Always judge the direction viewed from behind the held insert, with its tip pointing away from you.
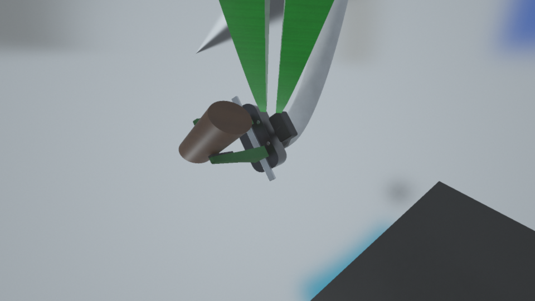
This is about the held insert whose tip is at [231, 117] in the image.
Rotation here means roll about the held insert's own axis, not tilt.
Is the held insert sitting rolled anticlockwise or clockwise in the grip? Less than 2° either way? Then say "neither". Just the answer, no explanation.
anticlockwise

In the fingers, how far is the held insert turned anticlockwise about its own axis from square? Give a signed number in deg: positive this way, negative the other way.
26

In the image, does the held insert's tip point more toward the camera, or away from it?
toward
